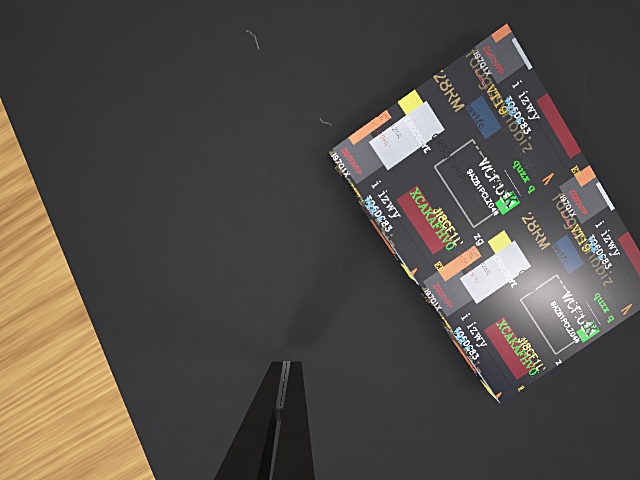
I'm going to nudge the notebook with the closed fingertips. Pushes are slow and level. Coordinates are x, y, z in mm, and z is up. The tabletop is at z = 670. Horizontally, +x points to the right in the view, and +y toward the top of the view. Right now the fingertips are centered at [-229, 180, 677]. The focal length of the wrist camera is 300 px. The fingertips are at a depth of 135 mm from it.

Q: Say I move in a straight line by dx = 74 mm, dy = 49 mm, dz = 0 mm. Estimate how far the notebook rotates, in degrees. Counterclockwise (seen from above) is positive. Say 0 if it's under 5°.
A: 0

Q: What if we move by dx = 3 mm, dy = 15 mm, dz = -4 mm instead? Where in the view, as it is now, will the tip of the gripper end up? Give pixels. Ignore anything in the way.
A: [293, 330]

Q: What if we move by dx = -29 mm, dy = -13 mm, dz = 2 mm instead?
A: [220, 396]
